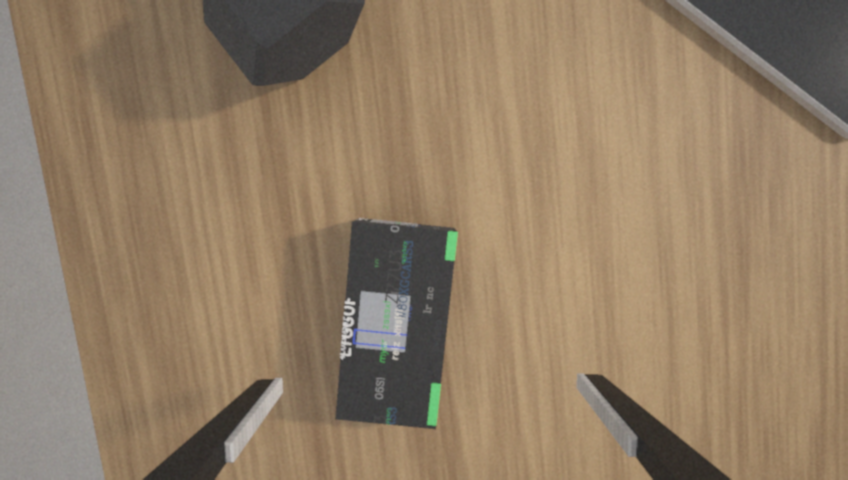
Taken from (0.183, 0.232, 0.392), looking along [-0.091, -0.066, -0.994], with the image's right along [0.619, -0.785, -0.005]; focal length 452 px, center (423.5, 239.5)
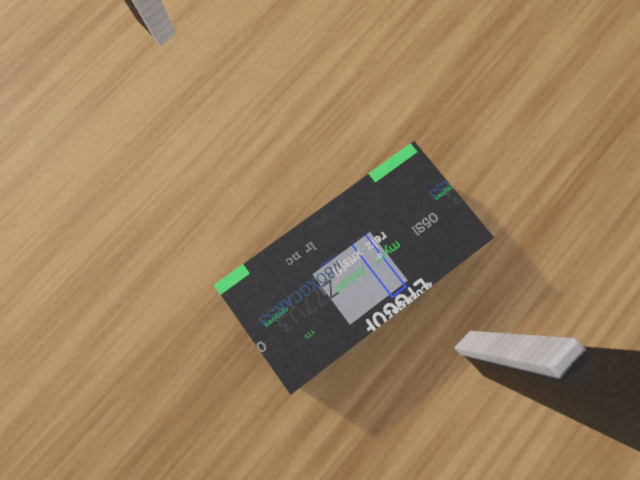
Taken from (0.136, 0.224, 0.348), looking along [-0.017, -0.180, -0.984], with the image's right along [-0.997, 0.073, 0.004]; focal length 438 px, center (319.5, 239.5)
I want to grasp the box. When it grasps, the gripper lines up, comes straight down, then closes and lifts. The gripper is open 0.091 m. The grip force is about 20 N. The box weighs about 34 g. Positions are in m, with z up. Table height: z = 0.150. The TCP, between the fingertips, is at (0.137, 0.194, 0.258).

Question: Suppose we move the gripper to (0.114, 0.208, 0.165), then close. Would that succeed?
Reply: Yes.

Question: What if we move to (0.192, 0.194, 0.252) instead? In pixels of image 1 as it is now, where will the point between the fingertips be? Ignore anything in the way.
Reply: (538, 241)

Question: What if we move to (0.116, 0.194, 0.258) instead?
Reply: (388, 431)
